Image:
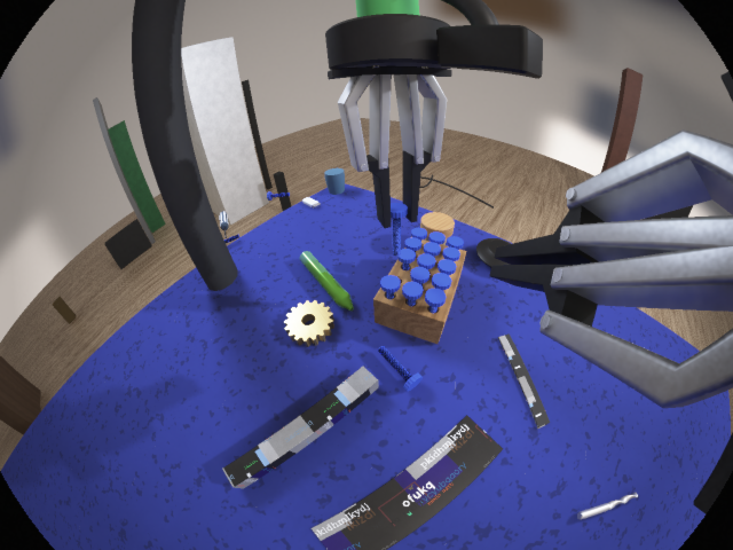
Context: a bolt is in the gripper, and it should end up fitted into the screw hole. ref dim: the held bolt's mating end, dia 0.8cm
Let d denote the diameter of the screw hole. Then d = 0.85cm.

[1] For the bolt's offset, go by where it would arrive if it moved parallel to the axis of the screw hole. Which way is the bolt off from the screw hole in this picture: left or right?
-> left
